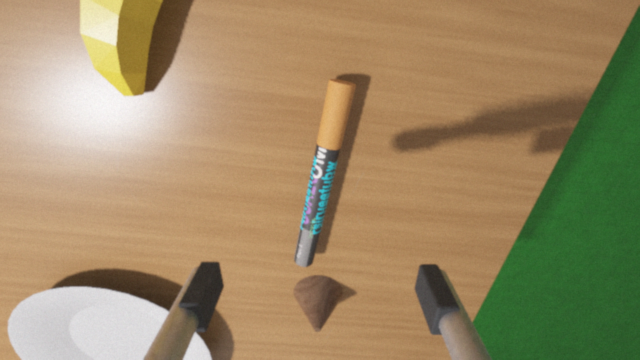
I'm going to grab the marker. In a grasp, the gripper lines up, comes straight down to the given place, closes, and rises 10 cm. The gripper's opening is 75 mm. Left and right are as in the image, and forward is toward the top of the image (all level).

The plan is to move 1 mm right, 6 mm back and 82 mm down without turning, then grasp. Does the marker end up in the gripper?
No

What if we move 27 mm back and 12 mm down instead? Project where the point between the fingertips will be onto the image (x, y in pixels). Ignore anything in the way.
(319, 299)

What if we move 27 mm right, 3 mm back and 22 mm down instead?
(377, 244)

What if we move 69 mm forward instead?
(319, 89)

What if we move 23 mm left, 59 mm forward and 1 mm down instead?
(241, 124)

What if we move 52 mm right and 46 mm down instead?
(418, 211)

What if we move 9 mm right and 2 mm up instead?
(341, 279)

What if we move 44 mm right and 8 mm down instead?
(426, 261)
